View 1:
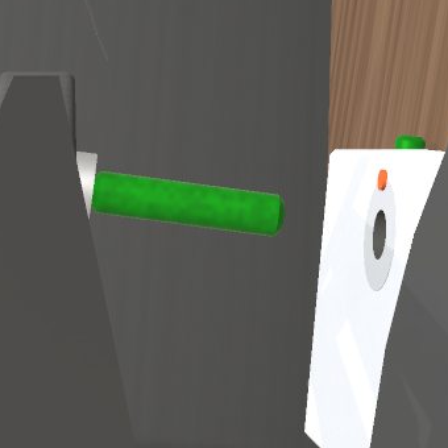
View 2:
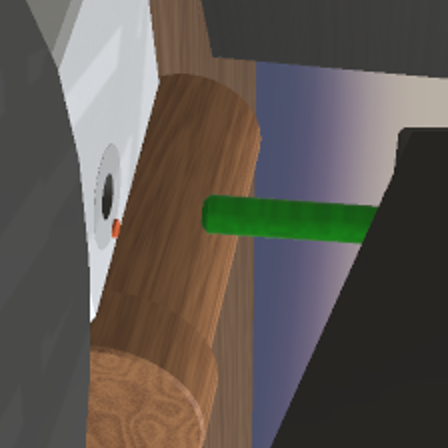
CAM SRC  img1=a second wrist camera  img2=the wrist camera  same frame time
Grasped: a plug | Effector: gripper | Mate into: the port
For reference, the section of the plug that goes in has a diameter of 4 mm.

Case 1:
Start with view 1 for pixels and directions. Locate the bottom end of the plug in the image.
[281, 216]
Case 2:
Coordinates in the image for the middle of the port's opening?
[379, 234]
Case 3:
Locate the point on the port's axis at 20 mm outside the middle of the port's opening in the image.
[170, 214]
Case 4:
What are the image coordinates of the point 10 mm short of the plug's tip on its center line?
[176, 202]
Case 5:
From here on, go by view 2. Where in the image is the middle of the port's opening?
[107, 196]
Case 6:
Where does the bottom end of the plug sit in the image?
[203, 213]
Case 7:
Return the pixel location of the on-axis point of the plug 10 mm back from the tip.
[303, 220]
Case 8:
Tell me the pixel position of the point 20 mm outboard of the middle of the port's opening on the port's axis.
[308, 213]
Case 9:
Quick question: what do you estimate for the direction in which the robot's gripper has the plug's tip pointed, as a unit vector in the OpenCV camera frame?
[-0.99, -0.07, -0.11]
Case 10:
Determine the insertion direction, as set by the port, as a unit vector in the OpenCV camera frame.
[-0.99, -0.09, -0.05]
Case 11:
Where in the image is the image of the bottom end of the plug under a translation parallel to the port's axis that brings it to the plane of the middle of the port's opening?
[107, 205]
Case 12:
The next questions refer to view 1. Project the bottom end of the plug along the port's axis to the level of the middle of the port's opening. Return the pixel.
[381, 226]
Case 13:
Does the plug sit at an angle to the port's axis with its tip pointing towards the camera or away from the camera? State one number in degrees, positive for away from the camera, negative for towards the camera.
-3
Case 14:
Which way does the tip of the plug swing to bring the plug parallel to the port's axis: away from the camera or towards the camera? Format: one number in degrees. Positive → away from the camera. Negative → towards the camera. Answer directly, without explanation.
3
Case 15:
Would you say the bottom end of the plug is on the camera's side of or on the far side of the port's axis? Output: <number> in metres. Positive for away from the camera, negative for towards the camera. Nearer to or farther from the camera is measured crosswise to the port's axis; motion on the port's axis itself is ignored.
-0.0004
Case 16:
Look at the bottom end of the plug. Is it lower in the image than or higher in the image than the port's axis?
higher
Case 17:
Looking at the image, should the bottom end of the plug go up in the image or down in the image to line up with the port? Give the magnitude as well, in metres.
0.0008 m down
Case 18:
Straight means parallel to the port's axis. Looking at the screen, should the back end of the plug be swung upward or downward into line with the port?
downward
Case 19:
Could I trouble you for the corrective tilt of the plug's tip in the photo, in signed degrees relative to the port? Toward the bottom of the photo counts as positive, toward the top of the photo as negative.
-2°
